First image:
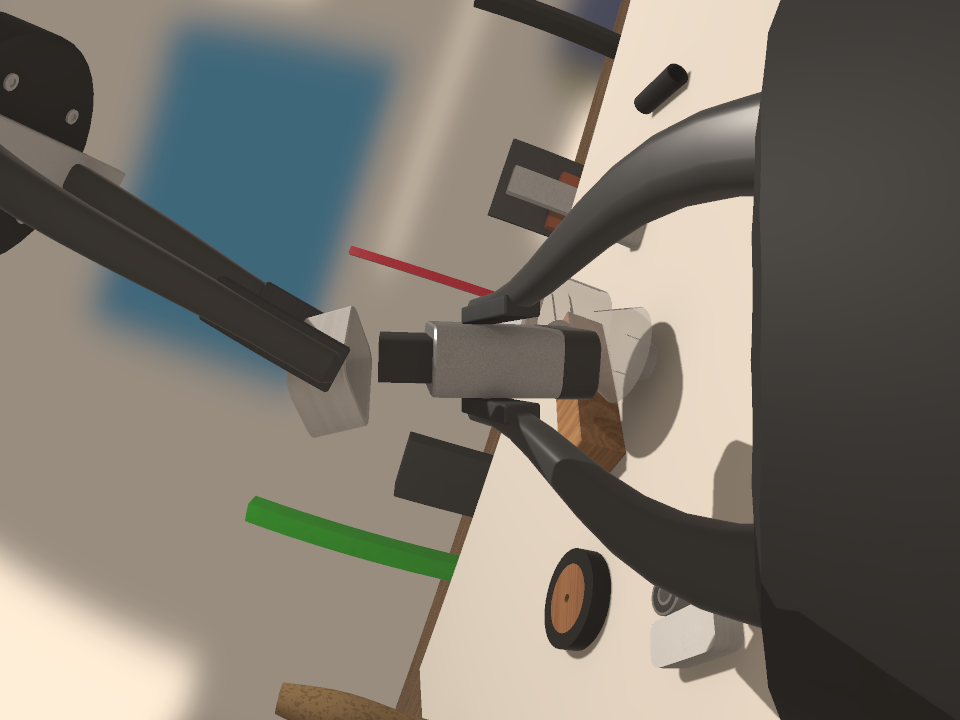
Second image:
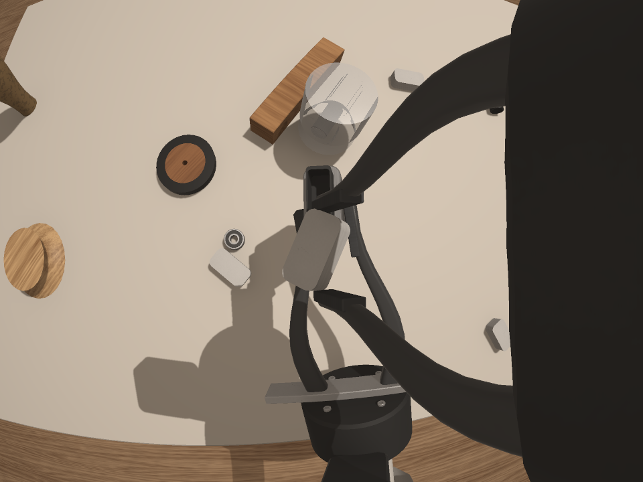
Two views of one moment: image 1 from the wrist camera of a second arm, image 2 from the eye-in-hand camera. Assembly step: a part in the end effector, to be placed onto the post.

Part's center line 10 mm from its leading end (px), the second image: [313, 250]
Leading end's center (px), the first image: [359, 361]
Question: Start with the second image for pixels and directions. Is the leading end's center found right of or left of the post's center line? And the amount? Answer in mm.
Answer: Right, 2.2 mm
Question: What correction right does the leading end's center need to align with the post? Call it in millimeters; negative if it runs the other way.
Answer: -2.2
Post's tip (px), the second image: [318, 194]
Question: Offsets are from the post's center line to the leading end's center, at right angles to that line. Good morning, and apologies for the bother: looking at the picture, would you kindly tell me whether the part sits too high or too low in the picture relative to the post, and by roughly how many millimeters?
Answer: Too low, by 28.0 mm
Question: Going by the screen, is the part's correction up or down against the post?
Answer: The correction is up on the screen.
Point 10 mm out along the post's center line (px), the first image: [345, 354]
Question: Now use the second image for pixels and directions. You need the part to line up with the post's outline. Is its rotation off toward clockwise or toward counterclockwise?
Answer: It's off toward clockwise.
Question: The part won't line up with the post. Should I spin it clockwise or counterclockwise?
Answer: Spin it 24° counterclockwise.
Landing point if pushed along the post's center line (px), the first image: [377, 361]
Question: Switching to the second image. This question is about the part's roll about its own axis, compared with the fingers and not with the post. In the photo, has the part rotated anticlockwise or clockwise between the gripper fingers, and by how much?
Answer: It has rotated 23° clockwise between the fingers.
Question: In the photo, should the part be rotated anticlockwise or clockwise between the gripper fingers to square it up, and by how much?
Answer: It should be rotated 23° anticlockwise between the fingers.
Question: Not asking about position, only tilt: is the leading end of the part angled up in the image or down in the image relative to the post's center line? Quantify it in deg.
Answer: Down, 7°
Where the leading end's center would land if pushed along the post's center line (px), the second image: [323, 252]
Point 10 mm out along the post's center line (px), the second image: [316, 190]
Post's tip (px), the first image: [379, 354]
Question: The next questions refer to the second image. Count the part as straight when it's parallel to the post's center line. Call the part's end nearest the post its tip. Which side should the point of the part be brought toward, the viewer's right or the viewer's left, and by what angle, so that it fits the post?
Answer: The viewer's left, 16°
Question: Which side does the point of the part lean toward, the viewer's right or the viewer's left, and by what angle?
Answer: The viewer's right, 16°
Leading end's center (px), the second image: [322, 252]
